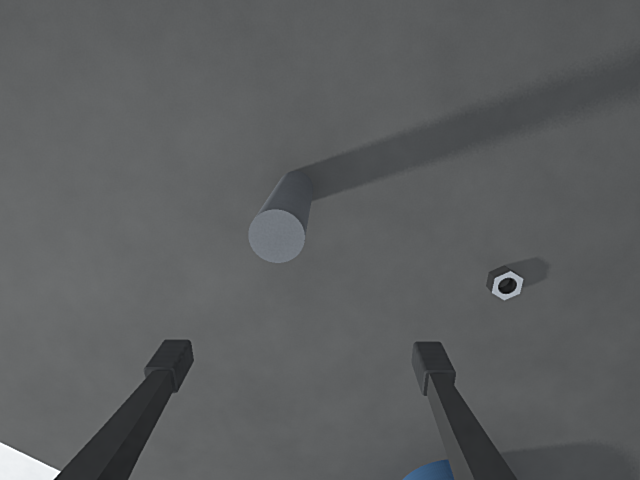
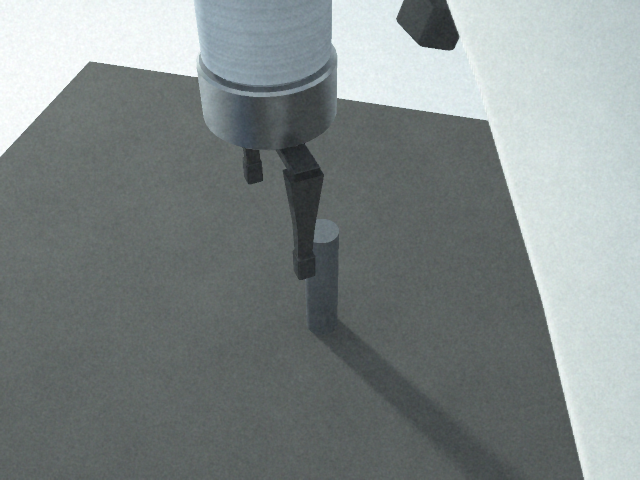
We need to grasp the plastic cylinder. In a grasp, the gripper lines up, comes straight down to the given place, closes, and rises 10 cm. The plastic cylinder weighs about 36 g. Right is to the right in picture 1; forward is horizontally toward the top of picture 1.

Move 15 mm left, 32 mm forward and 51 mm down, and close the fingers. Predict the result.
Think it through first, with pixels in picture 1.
Open fingertips: [190, 223] and [360, 224]
Their height above the table: 74 mm
Way in: clear.
The fingers overlap it by 21 mm from their tips.
Width at the pads: 23 mm
Once gripped, the pads press on it head-on.
Weight: about 36 g
Center of mass: [288, 207], 1 mm horizontally from the middle of where it's gripped
The pads can hold that.
Answer: It's held firmly, and lifts cleanly.

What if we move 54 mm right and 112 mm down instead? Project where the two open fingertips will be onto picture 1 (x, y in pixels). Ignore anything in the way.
[335, 243] and [456, 243]

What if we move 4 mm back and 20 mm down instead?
[211, 327] and [400, 329]

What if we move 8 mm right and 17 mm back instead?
[220, 389] and [430, 391]

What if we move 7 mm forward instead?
[191, 334] and [414, 336]

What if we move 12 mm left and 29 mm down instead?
[190, 308] and [370, 309]

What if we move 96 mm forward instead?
[149, 56] and [443, 54]

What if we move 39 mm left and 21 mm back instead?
[99, 395] and [304, 397]

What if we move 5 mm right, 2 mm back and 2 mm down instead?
[210, 350] and [425, 352]
